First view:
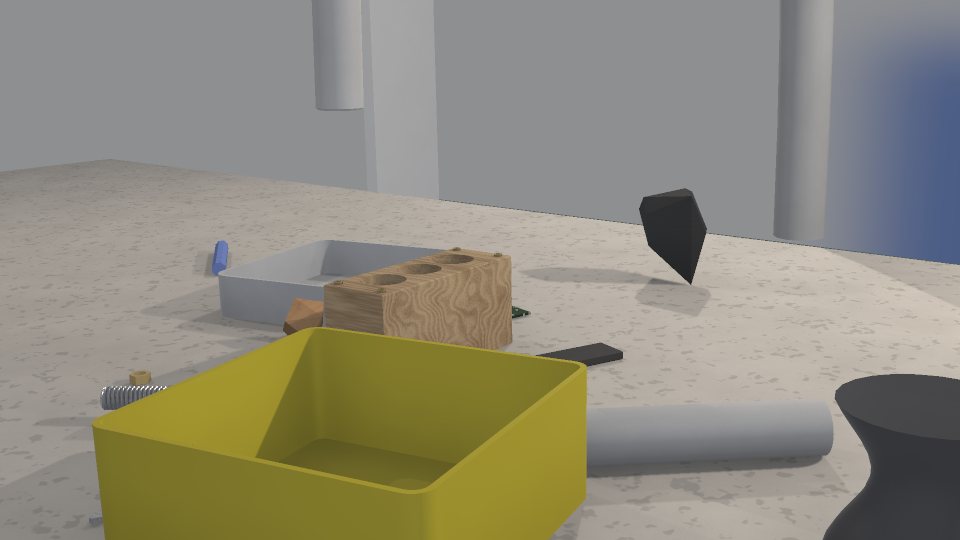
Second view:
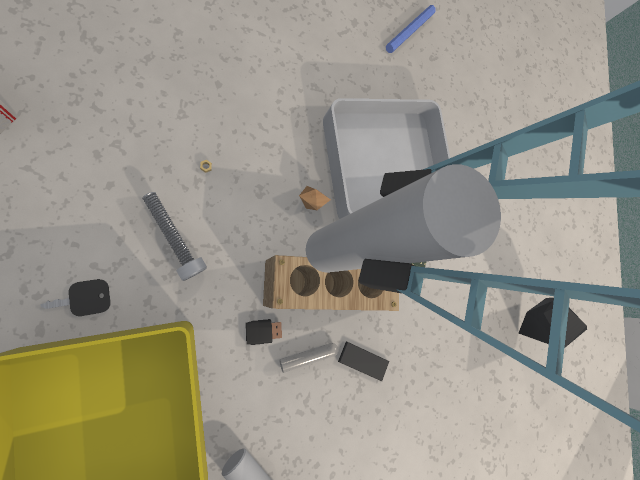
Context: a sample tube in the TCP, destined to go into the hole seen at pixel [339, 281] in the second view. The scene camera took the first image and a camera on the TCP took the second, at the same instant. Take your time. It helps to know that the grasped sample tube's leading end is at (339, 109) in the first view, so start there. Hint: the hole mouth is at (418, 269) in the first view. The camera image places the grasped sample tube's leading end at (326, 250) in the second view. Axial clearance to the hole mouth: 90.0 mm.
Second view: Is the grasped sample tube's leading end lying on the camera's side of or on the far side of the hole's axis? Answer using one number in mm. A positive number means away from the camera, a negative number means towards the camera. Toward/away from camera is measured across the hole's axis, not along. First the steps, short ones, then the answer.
The second view: tip at (326, 250), hole at (339, 281)
The first view: tip at (339, 109), hole at (418, 269)
Let g be the gap along the axis, d the offset away from the second view's camera, and s the offset downward in the second view
s ≈ -21.9 mm
In the second view it looks -5.9 mm out along the axis: 0.35 g + 0.93 d + 0.1 s = -5.9
In the first view it looks 82.6 mm out along the axis: 0.97 g + 0.2 d - 0.11 s = 82.6
Solving: g = 90.5 mm, d = -38.1 mm
=> -38.1

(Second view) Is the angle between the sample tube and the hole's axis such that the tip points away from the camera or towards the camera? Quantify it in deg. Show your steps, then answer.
Tip at (326, 250)
50 mm back along its center line: (365, 238)
If it were straight, that would be at (363, 237)
The difference has a component of 1.1 px away from the camera
At about 2.18 px/mm, that's 1.1 / 2.18 = 0.5 mm
Its back end leans asin(0.5 / 50) = 1° that way, so its tip points towards the camera
=> 1° towards

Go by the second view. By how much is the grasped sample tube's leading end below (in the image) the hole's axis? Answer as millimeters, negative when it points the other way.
-21.9
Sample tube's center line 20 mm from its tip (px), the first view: (338, 69)
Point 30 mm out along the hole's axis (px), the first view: (417, 215)
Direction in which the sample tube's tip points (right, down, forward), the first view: [0.00, 0.97, 0.23]
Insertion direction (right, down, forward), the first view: [0.02, 0.97, 0.23]
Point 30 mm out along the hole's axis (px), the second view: (353, 280)
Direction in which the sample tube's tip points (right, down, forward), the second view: [-0.31, 0.13, 0.94]
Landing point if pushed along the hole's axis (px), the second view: (291, 262)
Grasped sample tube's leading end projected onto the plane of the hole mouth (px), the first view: (348, 281)
